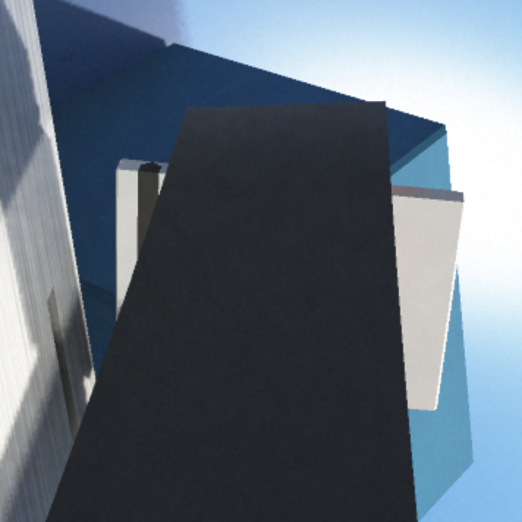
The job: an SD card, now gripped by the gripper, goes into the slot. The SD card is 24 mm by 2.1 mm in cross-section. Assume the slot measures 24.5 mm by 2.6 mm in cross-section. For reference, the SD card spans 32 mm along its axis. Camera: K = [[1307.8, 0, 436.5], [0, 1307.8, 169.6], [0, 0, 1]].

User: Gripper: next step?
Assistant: Swing the SD card's tail end 8° toward the top of the picture, pivoting on its leading end. Shift the SD card 12.0 mm toward the bottom of the picture and 3.6 mm nearer to the camera. Then guide it straight in.

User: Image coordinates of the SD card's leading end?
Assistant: (117, 275)

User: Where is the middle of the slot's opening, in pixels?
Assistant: (70, 406)

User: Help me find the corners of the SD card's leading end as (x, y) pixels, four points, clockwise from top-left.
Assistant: (120, 158), (119, 370), (115, 383), (115, 169)

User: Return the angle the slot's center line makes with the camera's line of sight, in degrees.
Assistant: 77°

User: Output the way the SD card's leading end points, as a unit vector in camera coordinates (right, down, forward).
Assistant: [-0.99, -0.10, -0.06]

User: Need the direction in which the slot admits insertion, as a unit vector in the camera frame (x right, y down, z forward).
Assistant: [-1.00, 0.04, -0.04]

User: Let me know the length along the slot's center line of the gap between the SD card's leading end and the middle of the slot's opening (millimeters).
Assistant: 3.8 mm

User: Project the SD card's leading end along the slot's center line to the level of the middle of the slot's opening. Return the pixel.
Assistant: (77, 276)

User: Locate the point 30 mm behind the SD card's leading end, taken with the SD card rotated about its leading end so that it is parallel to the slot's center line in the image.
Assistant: (431, 261)
